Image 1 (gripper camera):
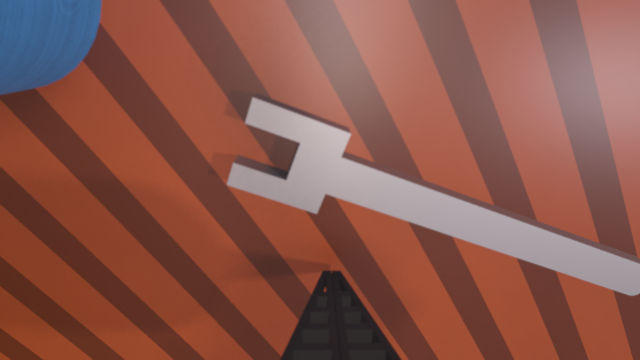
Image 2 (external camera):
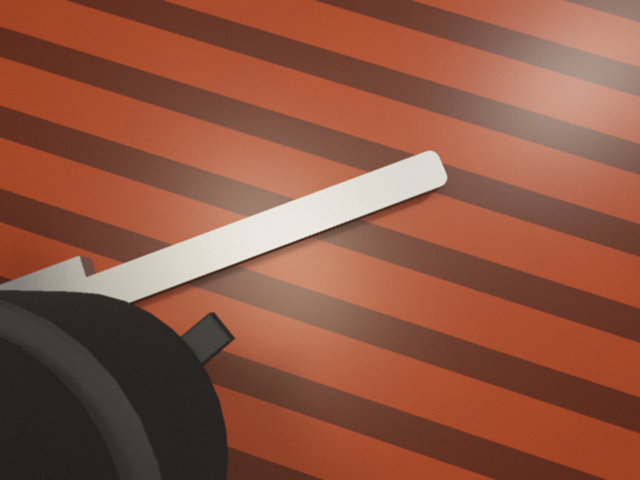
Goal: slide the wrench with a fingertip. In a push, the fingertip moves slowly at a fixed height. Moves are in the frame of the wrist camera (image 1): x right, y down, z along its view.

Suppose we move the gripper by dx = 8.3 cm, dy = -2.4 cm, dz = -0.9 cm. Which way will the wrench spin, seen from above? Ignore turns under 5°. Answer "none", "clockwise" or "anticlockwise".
anticlockwise

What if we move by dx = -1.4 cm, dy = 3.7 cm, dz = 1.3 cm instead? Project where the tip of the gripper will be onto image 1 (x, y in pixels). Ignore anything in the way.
(301, 341)
